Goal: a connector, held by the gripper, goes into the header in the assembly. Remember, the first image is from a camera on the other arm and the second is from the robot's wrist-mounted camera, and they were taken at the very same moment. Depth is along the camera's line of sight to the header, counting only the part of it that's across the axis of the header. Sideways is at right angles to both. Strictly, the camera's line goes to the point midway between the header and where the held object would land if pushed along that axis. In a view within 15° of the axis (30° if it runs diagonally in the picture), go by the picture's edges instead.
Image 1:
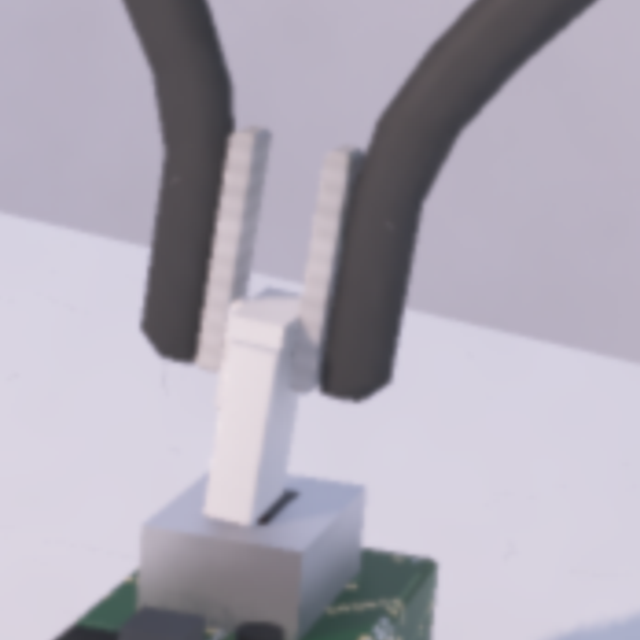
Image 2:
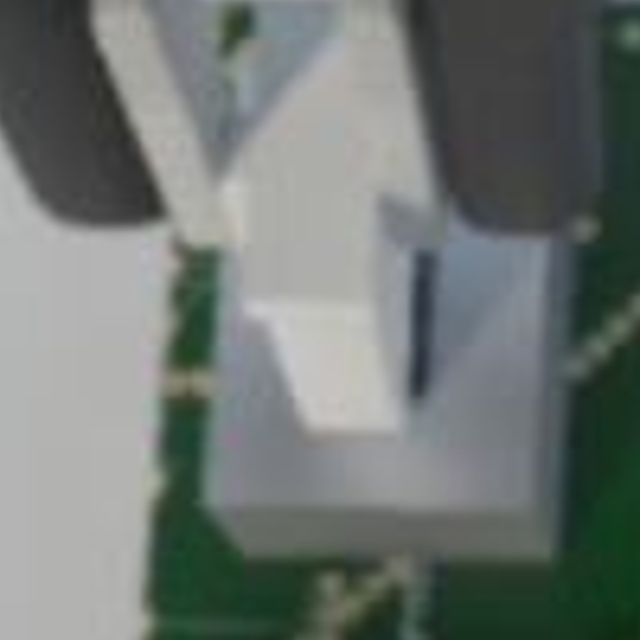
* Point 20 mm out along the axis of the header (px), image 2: [288, 94]
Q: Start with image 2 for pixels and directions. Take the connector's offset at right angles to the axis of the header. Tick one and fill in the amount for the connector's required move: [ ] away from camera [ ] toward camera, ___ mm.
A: Away from camera, 1.1 mm
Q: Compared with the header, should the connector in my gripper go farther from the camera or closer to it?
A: It should go farther from the camera.
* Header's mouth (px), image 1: [258, 504]
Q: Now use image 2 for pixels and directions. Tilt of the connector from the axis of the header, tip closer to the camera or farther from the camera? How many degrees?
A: Farther, 3°
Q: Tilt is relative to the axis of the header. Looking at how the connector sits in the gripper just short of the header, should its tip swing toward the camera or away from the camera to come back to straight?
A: Its tip should swing 3° toward the camera.
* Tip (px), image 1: [244, 504]
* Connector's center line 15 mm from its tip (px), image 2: [323, 186]
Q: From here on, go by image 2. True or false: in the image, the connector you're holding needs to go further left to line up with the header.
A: False
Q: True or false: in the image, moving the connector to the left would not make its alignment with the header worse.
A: False
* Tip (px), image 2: [360, 314]
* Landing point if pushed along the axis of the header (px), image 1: [244, 508]
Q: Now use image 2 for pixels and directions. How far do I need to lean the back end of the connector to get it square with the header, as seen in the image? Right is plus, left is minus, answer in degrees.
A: -4°
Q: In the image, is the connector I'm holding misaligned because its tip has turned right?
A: No
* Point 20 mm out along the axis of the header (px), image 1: [273, 289]
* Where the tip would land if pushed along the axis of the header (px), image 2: [361, 317]
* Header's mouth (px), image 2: [382, 280]
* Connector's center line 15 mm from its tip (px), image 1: [269, 345]
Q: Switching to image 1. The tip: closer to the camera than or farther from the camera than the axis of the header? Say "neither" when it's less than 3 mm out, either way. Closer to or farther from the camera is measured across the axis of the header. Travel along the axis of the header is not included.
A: neither
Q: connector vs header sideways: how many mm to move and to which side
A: 1.3 mm, right
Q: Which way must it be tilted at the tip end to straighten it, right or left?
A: right
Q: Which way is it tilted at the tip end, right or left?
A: left
